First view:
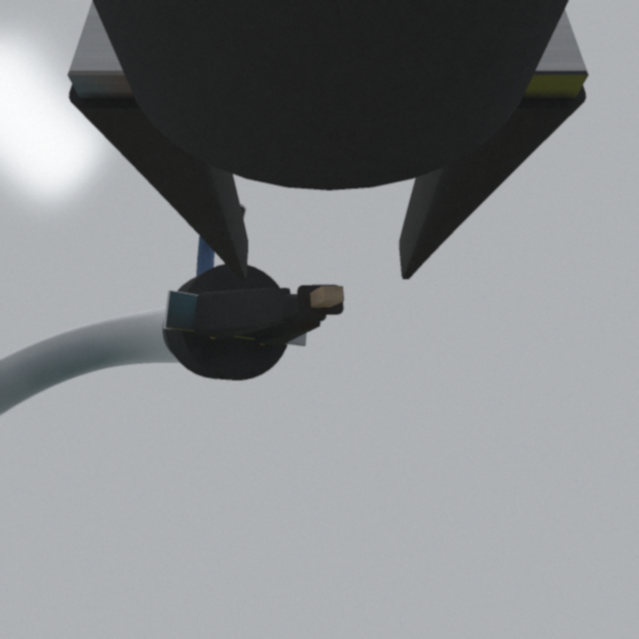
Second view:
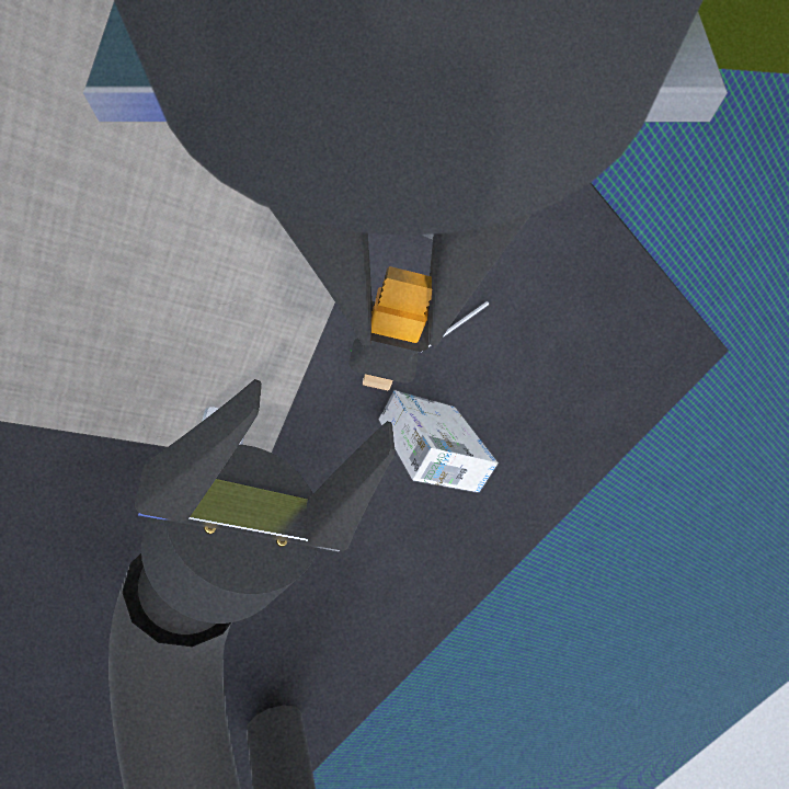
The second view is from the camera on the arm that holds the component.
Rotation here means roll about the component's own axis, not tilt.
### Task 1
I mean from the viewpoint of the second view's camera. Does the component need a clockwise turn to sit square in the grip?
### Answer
no
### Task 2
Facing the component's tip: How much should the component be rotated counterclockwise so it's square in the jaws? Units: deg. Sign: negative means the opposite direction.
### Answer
-8.7
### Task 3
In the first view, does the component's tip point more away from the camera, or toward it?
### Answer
toward
